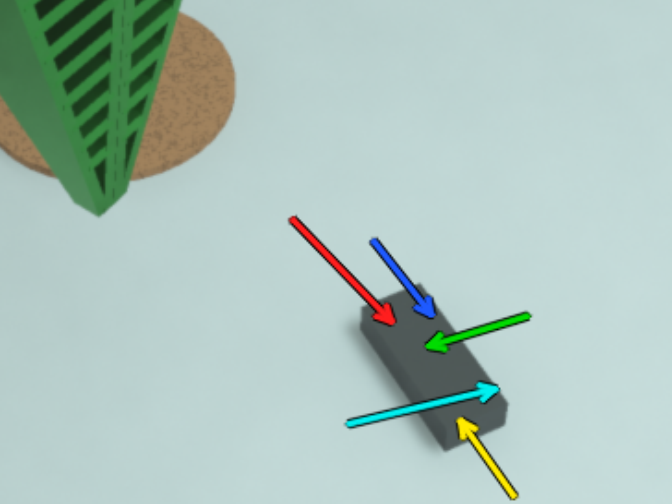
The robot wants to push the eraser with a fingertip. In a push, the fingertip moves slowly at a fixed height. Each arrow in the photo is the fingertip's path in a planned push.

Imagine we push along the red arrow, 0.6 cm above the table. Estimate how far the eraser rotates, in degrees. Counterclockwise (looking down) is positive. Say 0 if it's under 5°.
0
